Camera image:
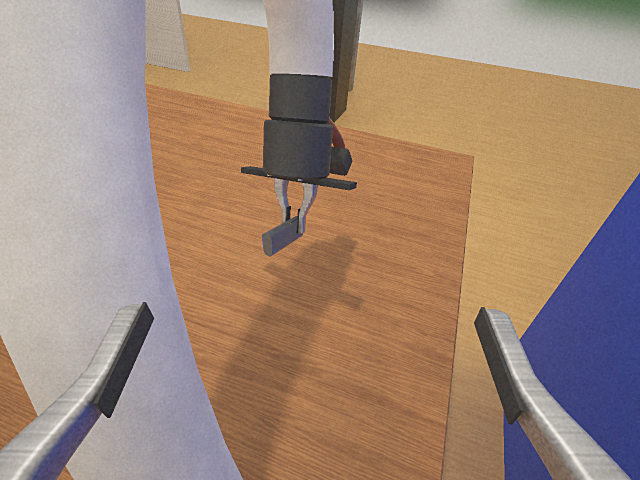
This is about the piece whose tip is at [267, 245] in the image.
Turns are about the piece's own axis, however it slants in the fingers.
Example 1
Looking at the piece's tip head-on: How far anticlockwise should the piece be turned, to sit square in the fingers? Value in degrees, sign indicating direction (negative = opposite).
-7.5
